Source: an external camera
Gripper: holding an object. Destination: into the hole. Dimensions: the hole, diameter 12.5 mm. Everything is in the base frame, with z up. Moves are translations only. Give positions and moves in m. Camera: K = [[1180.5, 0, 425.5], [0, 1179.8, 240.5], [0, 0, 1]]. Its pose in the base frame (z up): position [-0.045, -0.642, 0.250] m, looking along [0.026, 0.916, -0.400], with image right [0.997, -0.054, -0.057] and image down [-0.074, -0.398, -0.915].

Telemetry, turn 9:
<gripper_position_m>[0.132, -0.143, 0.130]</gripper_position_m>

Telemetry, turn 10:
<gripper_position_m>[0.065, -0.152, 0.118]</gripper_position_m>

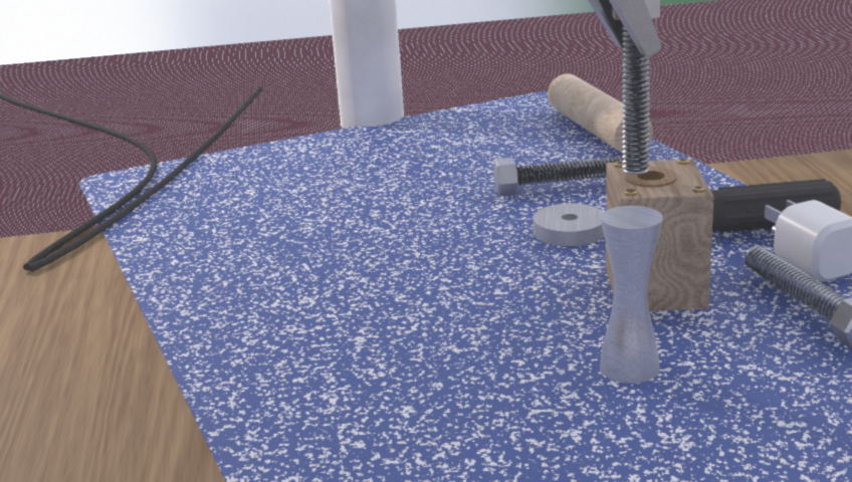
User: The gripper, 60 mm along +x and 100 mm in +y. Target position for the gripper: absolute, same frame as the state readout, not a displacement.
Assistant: [0.125, -0.052, 0.118]
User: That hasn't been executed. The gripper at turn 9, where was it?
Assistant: [0.132, -0.143, 0.130]
